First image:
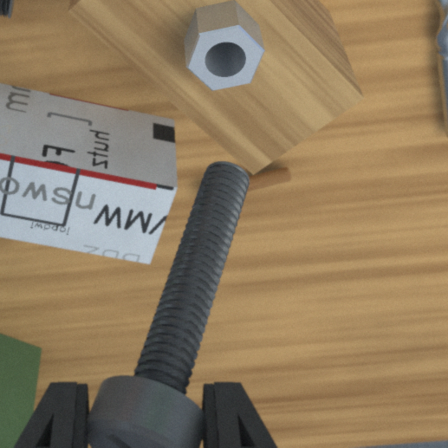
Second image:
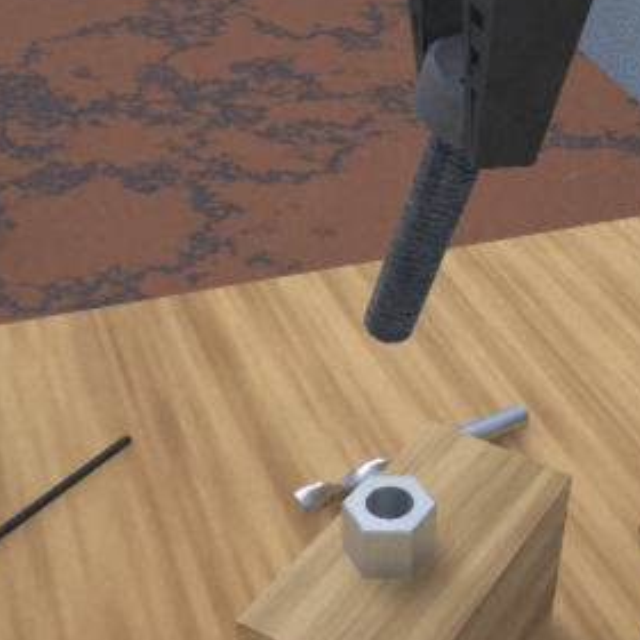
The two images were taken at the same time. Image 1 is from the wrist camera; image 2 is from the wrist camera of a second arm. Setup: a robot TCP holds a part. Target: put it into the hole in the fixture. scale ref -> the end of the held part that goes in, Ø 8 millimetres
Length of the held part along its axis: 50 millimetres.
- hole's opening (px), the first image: (225, 59)
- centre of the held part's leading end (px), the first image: (227, 175)
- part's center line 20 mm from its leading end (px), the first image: (196, 270)
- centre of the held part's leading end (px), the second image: (387, 325)
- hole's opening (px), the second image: (389, 502)
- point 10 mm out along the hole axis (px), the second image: (390, 460)
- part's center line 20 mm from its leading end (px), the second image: (422, 237)
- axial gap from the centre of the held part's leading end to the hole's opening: 0.0406 m
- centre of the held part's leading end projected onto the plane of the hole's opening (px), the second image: (385, 514)
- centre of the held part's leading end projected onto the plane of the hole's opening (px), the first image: (212, 54)

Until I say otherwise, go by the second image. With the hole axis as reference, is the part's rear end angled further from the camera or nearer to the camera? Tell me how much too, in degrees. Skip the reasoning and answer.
15° nearer

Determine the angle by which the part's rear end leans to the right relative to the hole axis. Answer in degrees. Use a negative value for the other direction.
+14

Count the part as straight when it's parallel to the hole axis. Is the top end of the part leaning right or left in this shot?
Right.

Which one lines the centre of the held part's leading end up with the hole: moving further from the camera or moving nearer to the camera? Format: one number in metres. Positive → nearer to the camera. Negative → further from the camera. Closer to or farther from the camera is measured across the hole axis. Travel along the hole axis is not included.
-0.0032

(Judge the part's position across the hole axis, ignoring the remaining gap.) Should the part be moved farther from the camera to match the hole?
Yes

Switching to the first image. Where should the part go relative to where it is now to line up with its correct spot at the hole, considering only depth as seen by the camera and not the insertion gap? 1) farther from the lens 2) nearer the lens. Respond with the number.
1

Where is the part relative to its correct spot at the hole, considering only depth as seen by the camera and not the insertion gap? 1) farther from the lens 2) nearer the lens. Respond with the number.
2

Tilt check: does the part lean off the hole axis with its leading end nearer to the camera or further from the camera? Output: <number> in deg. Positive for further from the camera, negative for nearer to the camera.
-7

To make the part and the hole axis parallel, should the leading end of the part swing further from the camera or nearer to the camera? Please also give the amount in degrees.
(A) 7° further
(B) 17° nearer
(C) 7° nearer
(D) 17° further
A

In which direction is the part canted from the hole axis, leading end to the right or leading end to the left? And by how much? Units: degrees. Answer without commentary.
19° right

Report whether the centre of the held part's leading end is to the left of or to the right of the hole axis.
left
